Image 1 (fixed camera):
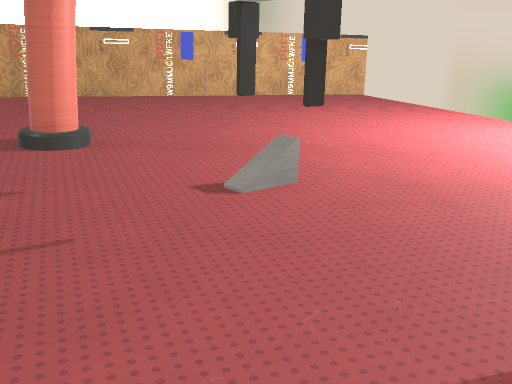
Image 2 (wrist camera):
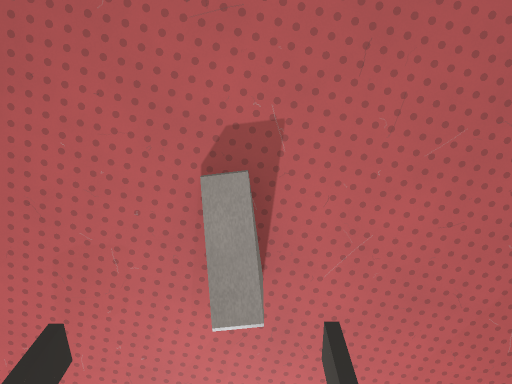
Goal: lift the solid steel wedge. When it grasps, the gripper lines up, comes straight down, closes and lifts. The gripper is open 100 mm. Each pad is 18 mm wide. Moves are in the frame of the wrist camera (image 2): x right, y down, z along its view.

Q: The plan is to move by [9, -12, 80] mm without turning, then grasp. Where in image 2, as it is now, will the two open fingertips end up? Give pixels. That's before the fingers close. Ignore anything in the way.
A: [150, 267] and [312, 266]

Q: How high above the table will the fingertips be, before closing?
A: 3 mm

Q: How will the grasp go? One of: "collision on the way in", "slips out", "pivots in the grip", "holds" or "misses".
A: holds
